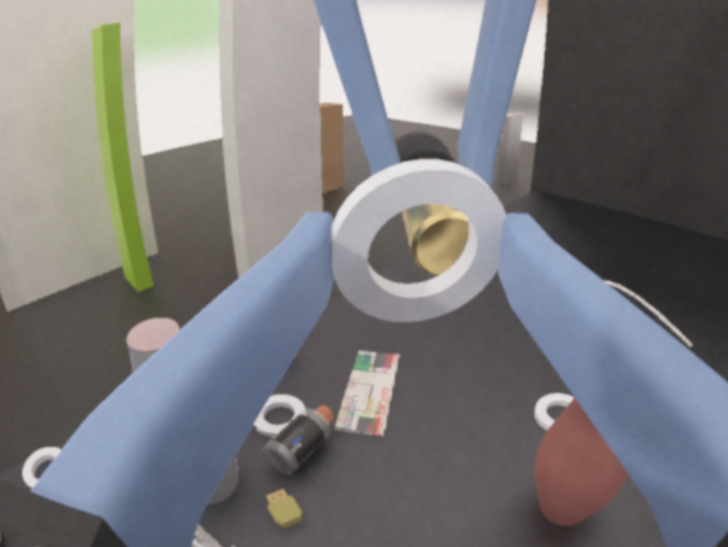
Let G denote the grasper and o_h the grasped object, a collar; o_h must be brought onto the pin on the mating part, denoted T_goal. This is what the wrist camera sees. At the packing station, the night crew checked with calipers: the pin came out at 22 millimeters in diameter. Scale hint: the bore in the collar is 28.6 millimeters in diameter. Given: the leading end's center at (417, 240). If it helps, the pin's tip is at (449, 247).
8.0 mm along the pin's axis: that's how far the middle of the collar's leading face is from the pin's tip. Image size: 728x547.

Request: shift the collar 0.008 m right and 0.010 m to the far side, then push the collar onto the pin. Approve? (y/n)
No. Tilt the collar's tail end 5° left and 7° to the near side, pivoting on its leading end. Then make that move, and guide it straight on.
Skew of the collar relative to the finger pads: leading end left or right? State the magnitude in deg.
14° left
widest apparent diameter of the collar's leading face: 175 px
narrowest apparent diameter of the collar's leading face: 142 px
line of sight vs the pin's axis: 32°
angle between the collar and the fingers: 16°
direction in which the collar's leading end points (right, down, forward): [-0.30, -0.53, 0.80]
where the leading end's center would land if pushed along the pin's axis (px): (414, 227)
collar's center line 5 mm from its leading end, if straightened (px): (420, 250)
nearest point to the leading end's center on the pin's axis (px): (455, 261)
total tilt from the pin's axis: 9°
